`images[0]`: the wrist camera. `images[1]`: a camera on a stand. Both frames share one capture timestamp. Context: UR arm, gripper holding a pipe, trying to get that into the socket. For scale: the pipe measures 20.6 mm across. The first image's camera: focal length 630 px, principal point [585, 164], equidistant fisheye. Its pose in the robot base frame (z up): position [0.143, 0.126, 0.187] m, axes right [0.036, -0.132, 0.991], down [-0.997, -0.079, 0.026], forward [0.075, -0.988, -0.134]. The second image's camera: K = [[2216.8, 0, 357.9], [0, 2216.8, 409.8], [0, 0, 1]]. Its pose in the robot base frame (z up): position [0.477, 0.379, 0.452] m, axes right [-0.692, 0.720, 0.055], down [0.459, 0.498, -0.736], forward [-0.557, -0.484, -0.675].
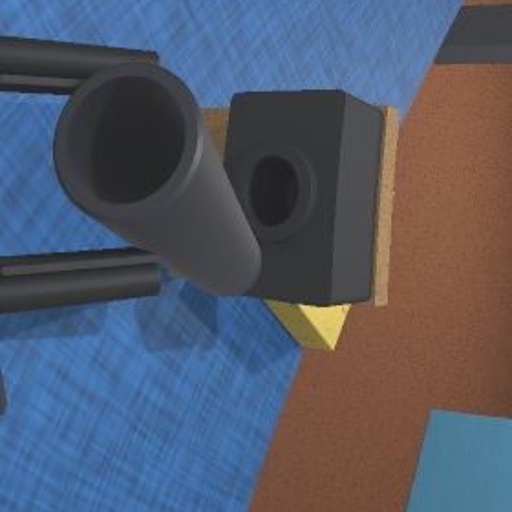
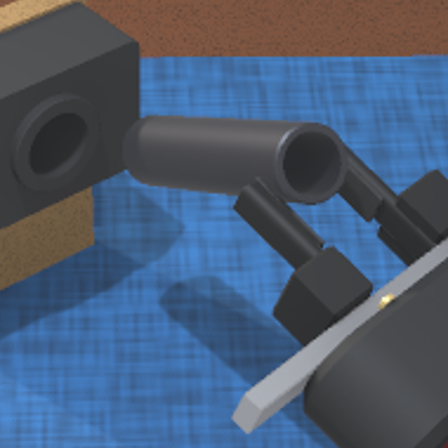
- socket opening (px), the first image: [270, 190]
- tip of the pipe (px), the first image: [225, 259]
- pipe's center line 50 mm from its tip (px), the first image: [194, 223]
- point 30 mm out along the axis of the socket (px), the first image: [205, 179]
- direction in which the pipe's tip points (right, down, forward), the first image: [-0.41, 0.28, 0.87]
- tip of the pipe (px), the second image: [155, 150]
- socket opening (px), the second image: [58, 145]
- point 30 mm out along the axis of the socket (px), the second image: [123, 194]
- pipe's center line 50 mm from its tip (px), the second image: [226, 156]
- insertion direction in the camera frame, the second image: [-0.68, -0.52, 0.51]
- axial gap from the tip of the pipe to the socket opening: 18.8 mm
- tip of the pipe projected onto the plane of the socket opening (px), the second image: [114, 121]
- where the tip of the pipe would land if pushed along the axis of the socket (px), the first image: [264, 259]
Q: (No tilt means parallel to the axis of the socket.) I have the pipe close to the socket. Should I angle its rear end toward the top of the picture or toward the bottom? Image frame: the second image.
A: Bottom
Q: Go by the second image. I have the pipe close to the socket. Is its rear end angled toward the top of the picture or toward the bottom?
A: Top
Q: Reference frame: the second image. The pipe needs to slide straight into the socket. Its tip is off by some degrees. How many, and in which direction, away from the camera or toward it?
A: 32 degrees, away from the camera.
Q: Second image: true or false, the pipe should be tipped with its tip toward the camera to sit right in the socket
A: true
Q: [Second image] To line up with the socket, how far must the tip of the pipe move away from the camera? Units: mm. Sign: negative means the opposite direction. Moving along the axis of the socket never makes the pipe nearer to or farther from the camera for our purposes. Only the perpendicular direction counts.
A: -13.5
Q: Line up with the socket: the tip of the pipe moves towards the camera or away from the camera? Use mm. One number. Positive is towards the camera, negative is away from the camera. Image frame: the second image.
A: 13.5
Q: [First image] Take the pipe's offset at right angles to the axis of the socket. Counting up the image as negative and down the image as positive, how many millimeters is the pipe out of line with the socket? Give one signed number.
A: +20.5 mm
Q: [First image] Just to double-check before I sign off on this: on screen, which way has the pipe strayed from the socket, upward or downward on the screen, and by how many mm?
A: Downward, 20.5 mm
